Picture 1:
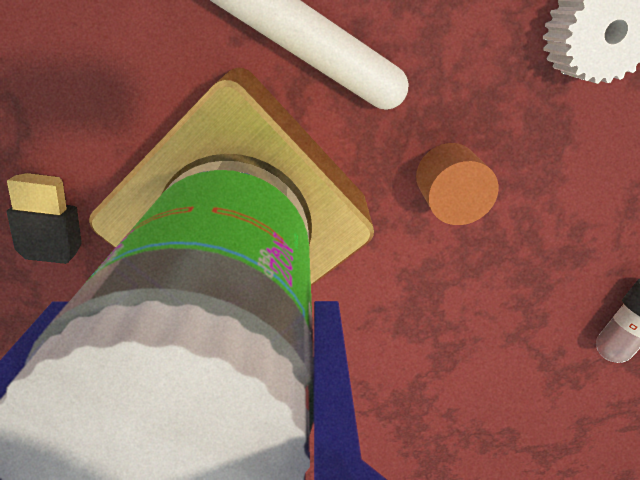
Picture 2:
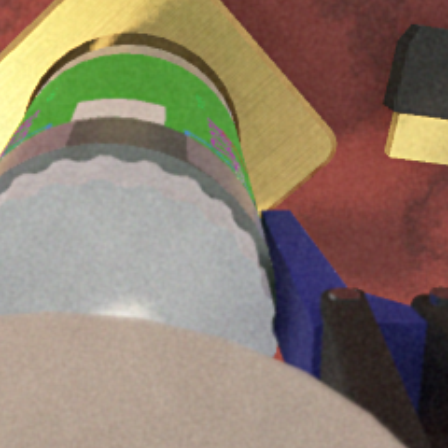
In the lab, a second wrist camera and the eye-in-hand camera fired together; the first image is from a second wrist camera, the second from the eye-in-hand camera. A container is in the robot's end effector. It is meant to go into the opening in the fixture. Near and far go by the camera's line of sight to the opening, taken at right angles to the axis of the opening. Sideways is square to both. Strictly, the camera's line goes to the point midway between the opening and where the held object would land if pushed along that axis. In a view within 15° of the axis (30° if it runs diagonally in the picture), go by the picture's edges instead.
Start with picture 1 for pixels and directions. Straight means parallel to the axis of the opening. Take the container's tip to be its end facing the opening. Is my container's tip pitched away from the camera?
Yes.
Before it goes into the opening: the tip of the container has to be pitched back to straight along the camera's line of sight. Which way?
Toward the lens
